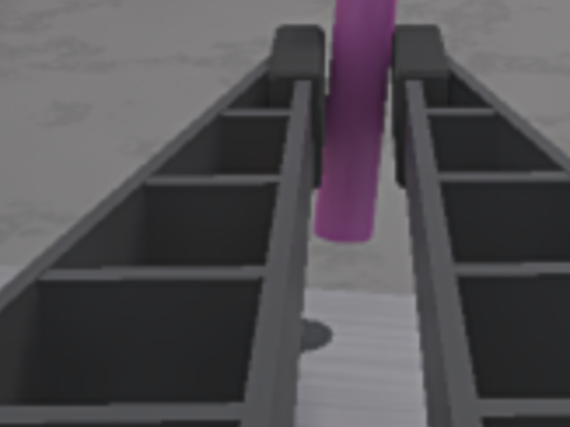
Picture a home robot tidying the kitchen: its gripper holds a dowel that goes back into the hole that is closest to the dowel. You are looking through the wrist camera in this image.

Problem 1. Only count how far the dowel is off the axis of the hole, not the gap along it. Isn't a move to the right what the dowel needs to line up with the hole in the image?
No
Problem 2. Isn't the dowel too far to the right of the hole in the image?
Yes
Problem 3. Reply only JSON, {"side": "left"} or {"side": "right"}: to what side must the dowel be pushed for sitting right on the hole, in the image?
{"side": "left"}
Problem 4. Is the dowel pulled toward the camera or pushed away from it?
pulled
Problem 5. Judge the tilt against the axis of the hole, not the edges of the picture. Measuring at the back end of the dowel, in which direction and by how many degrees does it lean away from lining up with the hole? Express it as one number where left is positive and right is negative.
-6°
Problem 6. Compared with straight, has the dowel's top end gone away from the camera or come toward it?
Away
